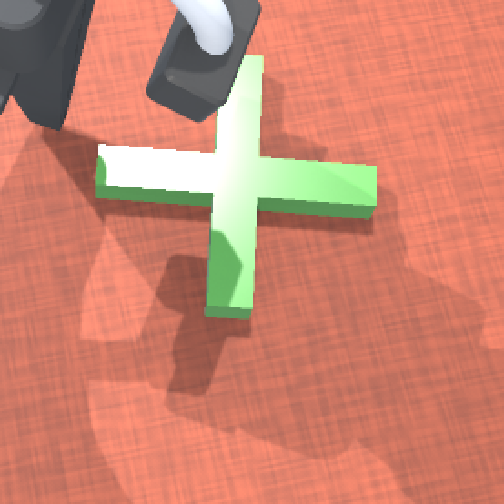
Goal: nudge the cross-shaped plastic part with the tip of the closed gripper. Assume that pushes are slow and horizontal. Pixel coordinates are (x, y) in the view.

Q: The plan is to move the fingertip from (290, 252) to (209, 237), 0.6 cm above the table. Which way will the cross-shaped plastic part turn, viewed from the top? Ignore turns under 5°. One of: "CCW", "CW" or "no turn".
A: CW
